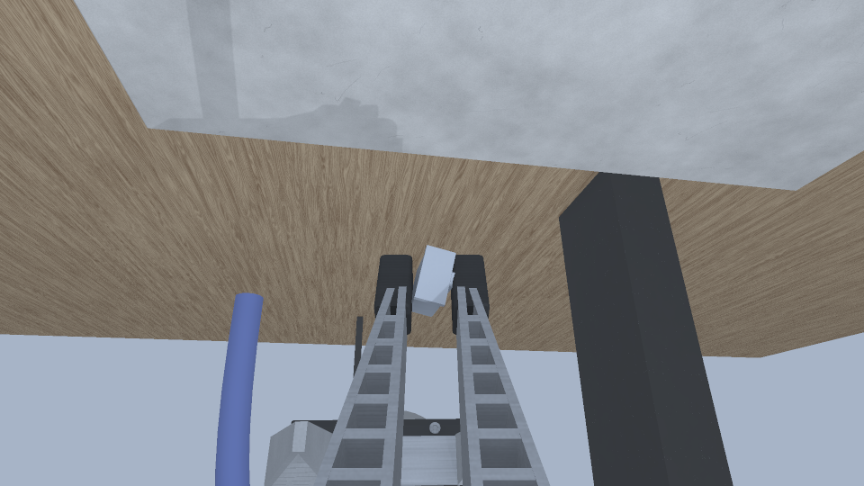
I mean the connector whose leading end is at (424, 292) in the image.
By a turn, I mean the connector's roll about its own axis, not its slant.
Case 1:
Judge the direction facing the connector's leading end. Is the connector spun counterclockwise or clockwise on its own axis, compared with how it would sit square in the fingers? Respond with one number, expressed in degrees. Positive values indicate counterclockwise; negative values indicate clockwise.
12
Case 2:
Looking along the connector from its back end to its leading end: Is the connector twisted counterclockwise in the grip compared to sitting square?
No
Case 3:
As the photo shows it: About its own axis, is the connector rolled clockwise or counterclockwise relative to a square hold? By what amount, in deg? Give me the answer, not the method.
Clockwise, 12 deg
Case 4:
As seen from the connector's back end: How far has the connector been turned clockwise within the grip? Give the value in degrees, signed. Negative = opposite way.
12
